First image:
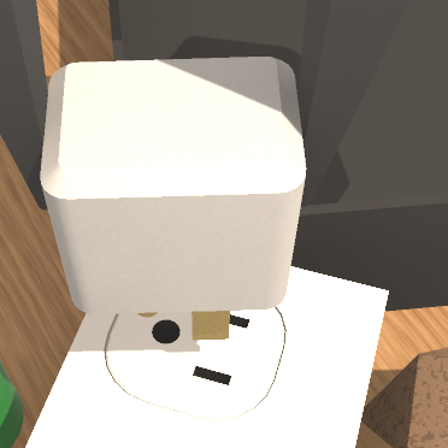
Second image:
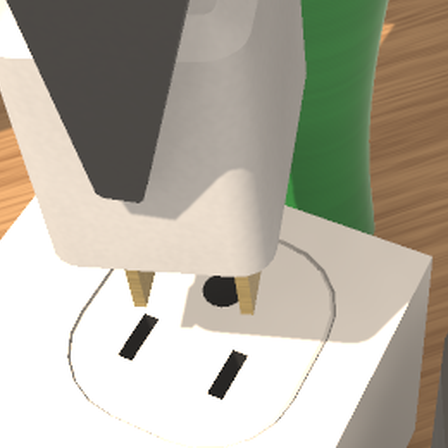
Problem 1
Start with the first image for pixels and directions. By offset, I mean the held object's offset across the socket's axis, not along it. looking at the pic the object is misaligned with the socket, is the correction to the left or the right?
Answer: to the right

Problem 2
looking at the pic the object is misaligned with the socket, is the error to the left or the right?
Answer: to the left

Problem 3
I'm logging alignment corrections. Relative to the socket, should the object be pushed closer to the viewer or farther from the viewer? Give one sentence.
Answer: It should be pushed closer to the viewer.

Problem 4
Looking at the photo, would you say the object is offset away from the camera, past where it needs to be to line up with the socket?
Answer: Yes

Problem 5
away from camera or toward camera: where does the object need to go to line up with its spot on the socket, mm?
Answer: toward camera, 0.8 mm

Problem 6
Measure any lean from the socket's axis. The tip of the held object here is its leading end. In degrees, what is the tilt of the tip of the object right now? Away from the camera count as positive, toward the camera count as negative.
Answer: +2°

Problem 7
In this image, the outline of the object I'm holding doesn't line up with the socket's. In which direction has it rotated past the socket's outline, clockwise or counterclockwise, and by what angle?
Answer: Counterclockwise, 19°.
